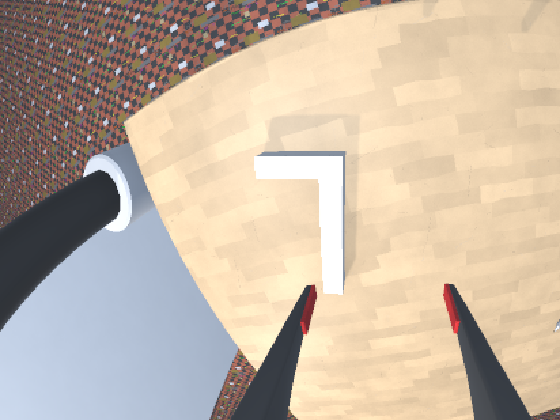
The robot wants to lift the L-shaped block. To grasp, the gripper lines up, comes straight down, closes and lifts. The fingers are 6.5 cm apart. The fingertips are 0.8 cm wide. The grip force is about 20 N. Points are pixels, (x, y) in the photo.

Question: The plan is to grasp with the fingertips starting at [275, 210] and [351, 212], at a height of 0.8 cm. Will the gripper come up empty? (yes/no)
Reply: no
